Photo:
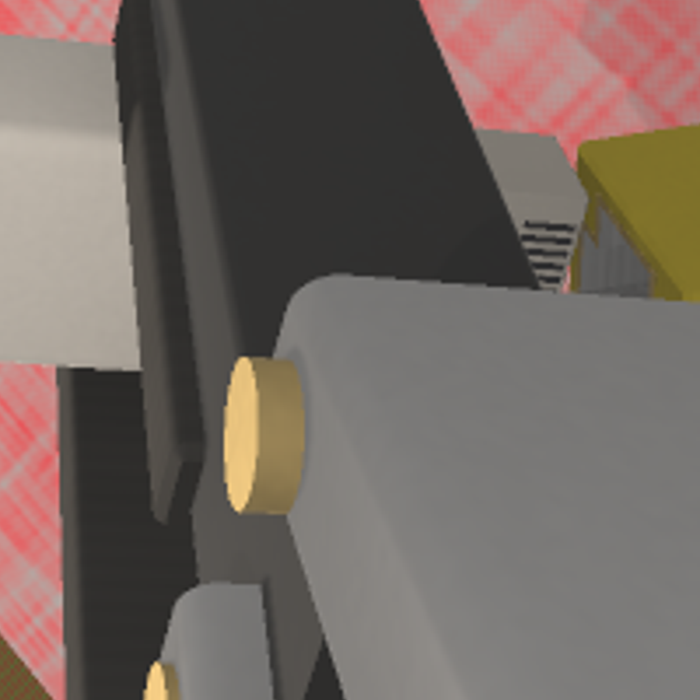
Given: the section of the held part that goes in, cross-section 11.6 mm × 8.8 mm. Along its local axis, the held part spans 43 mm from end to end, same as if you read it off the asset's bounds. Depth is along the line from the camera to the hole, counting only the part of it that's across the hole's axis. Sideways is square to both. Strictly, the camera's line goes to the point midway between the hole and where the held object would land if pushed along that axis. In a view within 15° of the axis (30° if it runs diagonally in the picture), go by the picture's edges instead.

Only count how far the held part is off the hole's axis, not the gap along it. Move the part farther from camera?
No
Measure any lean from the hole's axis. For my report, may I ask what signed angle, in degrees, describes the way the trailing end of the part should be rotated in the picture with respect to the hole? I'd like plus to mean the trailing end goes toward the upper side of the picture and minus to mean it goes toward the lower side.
-12°
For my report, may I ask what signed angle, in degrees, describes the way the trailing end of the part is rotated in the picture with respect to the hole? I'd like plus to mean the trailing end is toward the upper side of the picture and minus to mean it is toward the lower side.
+12°
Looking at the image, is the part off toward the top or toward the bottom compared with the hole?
It's off toward the top of the image.
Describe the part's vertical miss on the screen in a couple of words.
Too far up
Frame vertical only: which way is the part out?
Toward the top
